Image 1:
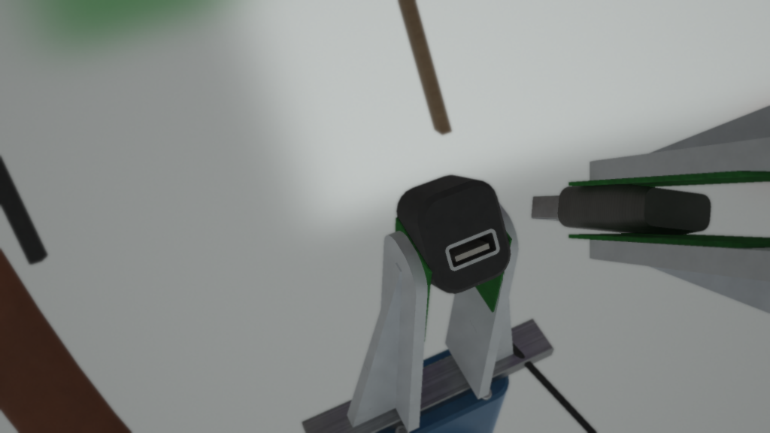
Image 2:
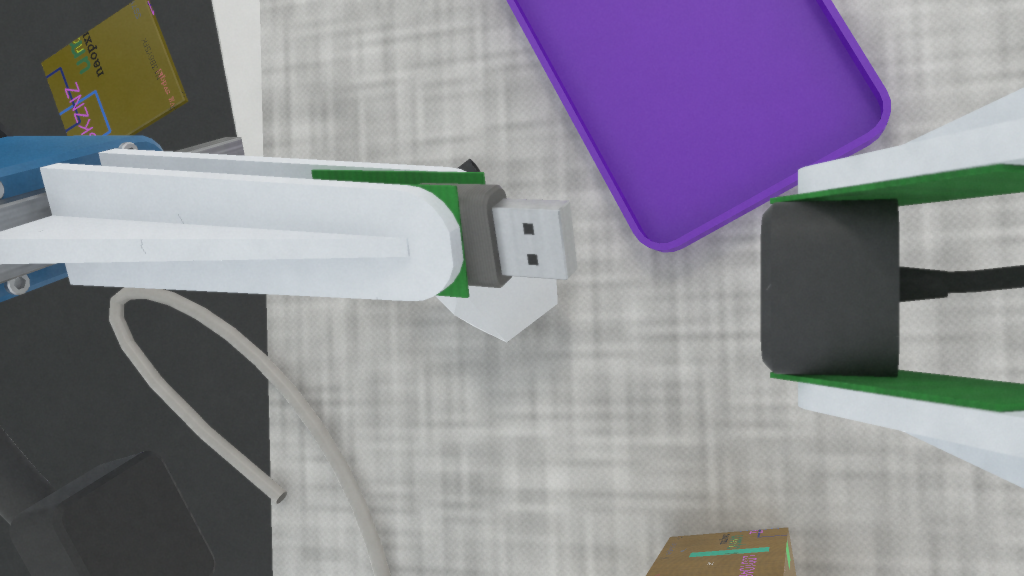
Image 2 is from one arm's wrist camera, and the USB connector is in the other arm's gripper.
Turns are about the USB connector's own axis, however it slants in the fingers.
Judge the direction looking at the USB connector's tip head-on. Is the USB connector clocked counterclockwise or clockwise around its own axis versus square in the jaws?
counterclockwise
